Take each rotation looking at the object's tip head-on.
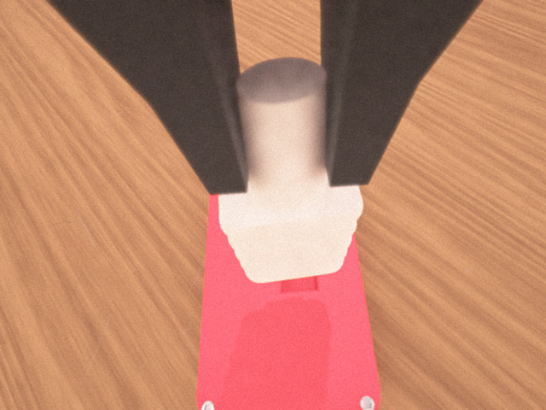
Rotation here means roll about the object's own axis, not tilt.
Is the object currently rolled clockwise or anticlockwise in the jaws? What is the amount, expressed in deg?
5° clockwise
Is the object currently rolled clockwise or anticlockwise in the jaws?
clockwise
